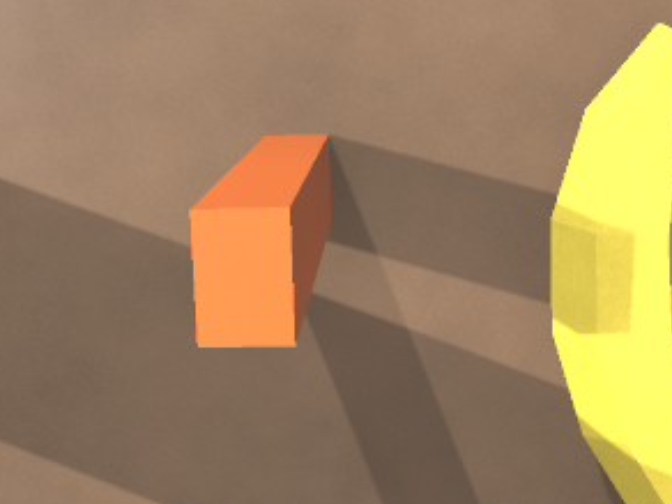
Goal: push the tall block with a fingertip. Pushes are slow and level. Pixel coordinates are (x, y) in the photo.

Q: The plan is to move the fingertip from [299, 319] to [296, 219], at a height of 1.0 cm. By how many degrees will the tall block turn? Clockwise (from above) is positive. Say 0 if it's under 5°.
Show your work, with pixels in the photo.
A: In the photo, it goes mostly up.
The center of mass is at [277, 218]. Projected to the push's height, it's at [295, 186].
The push's line passes through the center of mass.
Pushing up, through the center of mass, slides it with almost no turn.
Answer: 0
